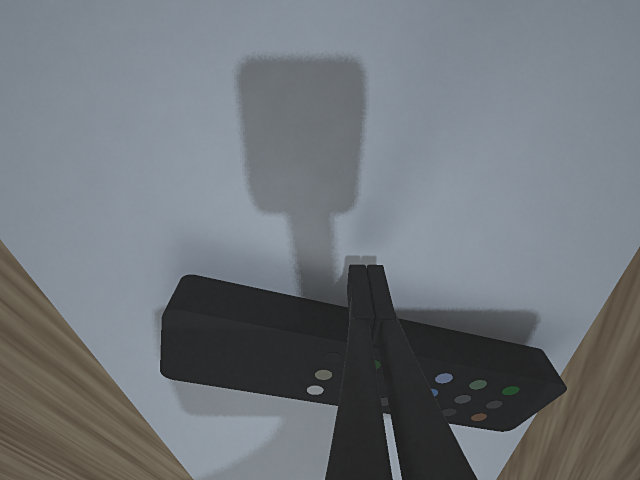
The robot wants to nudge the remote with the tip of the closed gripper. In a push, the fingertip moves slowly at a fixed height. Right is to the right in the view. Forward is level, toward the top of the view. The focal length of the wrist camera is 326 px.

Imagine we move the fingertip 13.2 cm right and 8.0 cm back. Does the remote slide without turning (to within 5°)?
Yes.

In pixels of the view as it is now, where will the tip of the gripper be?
(621, 399)

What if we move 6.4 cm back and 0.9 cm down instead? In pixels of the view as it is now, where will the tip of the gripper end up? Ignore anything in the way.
(351, 364)

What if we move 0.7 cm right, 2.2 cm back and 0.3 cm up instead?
(378, 328)
